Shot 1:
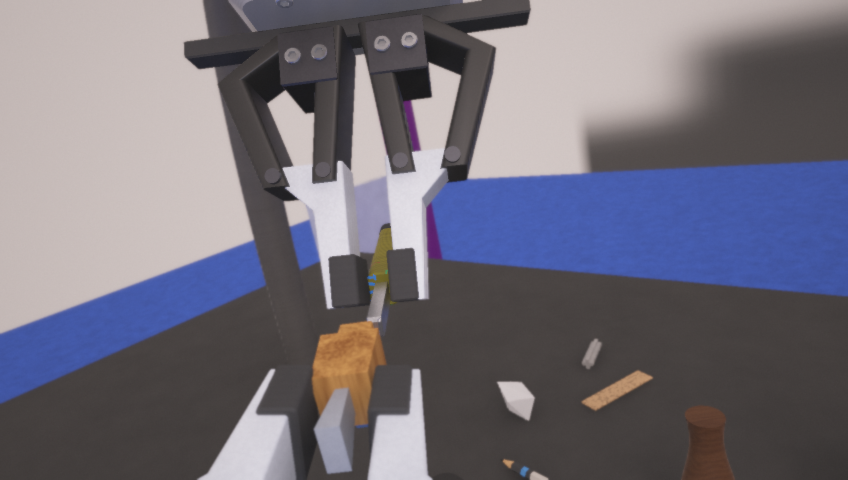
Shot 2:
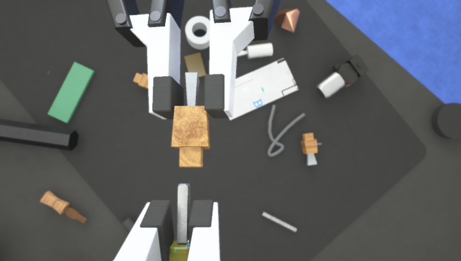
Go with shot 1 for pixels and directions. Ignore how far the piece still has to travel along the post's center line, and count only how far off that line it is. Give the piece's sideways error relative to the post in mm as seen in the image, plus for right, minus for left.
-3.3 mm
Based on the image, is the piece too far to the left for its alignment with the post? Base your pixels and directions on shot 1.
Yes
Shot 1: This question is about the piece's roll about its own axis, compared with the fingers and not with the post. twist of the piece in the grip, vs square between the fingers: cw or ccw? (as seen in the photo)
ccw
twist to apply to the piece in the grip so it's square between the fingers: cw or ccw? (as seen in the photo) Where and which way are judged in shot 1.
cw
